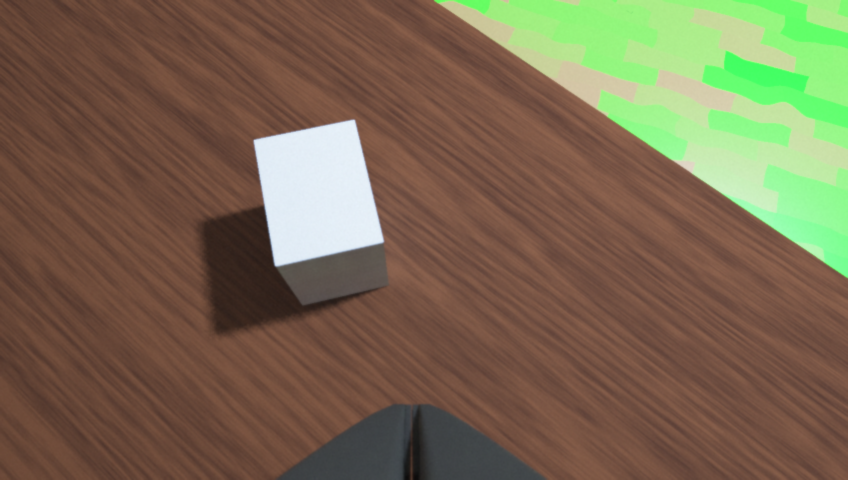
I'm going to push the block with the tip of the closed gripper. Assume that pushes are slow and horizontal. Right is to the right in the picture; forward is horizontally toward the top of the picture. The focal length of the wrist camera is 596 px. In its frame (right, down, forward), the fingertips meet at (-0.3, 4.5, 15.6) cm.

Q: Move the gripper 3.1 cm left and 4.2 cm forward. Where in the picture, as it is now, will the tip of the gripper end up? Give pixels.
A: (304, 259)

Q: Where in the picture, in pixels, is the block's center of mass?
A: (326, 218)

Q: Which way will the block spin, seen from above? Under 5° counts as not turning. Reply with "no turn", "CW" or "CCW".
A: CW

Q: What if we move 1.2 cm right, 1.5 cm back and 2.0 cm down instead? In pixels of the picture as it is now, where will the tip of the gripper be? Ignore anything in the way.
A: (453, 471)

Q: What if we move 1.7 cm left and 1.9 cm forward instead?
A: (350, 340)

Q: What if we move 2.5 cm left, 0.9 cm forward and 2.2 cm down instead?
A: (327, 387)
